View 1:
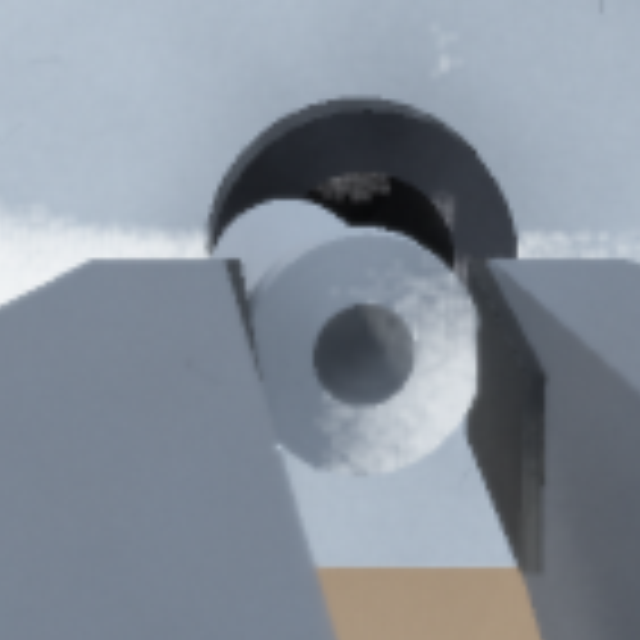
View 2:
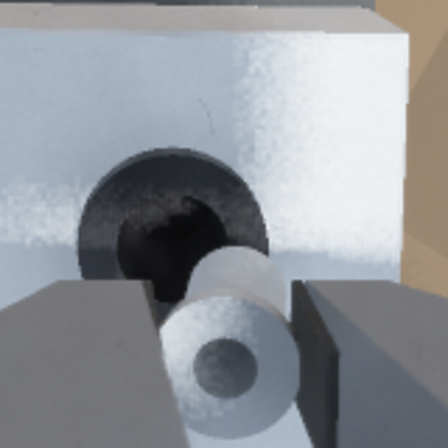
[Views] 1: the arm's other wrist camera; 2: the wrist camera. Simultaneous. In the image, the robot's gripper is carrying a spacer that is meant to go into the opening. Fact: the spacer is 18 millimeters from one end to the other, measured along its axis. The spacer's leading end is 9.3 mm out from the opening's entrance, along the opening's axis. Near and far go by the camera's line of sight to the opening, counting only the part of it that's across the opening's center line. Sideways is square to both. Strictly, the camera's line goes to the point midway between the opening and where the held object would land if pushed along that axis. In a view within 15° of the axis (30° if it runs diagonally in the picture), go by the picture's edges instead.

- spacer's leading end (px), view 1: (285, 277)
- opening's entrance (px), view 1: (364, 261)
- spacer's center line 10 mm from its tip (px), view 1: (326, 318)
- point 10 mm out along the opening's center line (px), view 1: (387, 309)
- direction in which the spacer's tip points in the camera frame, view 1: [-0.15, -0.07, 0.99]
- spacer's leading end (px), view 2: (237, 293)
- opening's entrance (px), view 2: (172, 248)
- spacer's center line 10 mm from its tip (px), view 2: (230, 332)
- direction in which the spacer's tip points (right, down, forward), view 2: [0.15, -0.19, 0.97]
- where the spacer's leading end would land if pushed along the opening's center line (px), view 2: (231, 266)
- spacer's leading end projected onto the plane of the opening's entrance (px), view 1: (270, 234)
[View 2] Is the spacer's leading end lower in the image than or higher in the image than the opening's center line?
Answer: lower
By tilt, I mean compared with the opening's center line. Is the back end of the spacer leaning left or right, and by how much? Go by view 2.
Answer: Left, 7°
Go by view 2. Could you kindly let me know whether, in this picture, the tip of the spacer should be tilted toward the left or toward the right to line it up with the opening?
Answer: The tip should be tilted toward the left.
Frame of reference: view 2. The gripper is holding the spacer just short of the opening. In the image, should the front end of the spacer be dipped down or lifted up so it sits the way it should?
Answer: down
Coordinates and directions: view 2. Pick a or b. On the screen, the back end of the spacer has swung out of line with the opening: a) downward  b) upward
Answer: a
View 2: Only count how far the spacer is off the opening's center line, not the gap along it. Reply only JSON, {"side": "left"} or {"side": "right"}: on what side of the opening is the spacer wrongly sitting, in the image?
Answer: {"side": "right"}
